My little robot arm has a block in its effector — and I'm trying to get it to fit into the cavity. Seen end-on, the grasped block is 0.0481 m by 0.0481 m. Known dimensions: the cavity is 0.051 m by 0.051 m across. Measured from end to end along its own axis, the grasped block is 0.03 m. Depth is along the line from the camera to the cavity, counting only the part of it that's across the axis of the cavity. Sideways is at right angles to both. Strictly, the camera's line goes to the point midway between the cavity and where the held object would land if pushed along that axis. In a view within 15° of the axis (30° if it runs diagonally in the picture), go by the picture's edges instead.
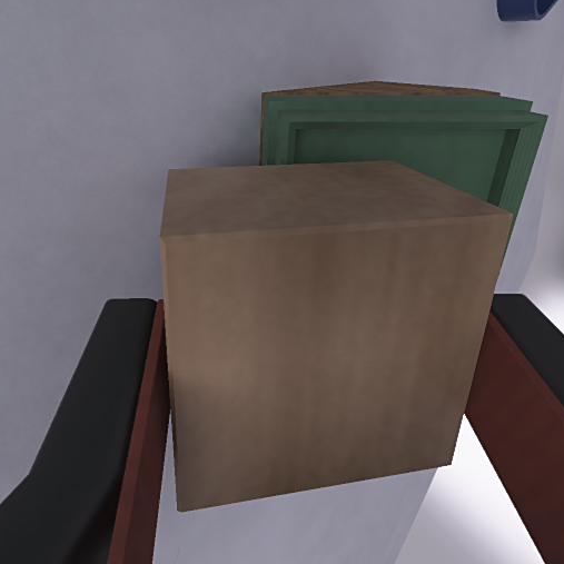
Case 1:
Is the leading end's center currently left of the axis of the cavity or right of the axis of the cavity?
Left

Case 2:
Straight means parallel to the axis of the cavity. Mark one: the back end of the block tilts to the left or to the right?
right

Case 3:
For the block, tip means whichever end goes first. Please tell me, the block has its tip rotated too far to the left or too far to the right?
Too far to the left.

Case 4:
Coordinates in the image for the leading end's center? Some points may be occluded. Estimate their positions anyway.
(280, 264)

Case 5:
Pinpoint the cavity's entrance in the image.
(395, 233)

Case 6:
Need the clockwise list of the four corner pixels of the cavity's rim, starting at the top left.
(297, 131), (528, 130), (473, 316), (284, 318)

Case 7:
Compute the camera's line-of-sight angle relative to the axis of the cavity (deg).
40°

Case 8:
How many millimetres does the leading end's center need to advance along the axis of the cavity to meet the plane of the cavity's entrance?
5 mm

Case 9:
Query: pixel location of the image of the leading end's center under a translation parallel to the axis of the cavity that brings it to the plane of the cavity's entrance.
(276, 251)

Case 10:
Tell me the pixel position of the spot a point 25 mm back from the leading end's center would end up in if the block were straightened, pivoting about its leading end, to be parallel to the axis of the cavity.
(305, 359)
